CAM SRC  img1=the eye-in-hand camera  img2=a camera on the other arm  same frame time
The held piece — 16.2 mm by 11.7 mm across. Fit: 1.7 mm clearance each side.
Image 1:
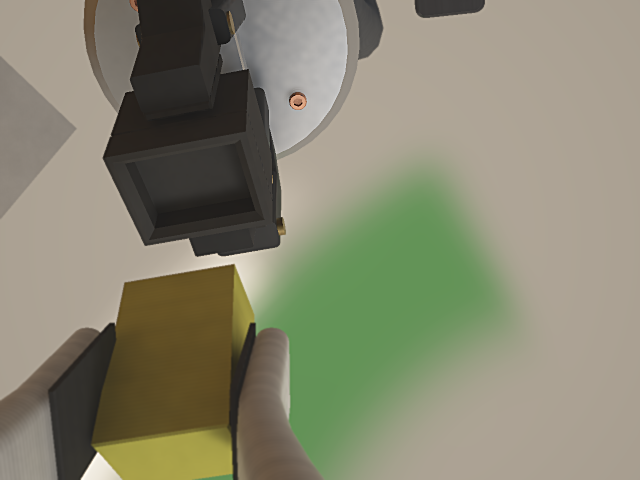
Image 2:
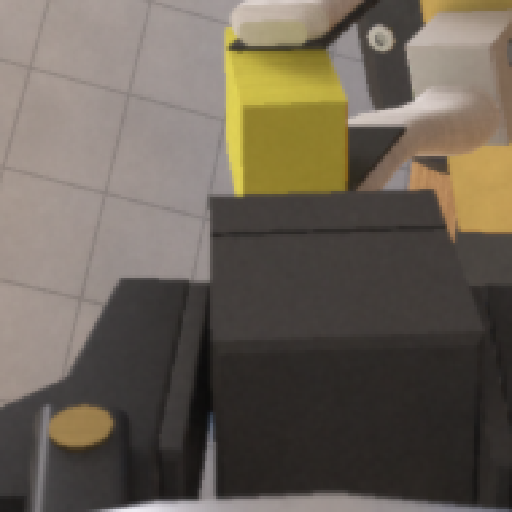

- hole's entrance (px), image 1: [192, 192]
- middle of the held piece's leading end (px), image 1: [192, 297]
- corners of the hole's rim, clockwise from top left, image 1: [123, 168], [234, 147], [255, 215], [153, 233]
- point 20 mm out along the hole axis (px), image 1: [180, 269]
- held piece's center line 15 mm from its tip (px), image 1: [183, 384]
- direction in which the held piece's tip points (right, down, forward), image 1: [-0.07, -0.70, 0.72]
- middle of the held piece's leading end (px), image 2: [294, 171]
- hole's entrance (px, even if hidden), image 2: [322, 314]
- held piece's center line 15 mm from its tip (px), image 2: [280, 117]
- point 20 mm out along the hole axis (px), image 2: [306, 212]
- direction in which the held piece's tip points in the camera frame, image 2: [0.09, 0.25, -0.96]
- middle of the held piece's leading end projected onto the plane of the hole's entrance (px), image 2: [312, 295]
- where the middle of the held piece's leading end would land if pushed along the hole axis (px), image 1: [204, 194]
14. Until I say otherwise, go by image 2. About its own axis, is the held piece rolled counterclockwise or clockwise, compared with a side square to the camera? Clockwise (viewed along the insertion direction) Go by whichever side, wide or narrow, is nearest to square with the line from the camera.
counterclockwise
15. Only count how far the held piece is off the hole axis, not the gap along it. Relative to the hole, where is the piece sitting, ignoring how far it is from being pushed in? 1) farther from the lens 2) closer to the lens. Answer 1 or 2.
2
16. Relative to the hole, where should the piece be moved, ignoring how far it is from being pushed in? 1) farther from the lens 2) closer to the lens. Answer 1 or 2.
1
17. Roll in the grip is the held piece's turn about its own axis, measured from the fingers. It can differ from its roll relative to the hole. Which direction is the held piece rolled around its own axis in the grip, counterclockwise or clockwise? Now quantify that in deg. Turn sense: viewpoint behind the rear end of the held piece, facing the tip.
10° counterclockwise
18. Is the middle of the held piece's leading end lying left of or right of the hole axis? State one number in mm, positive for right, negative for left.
-0.6
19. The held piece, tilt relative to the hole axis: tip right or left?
right
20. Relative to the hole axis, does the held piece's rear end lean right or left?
left
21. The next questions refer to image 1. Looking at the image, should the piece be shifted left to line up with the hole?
Yes
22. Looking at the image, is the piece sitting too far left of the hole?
No
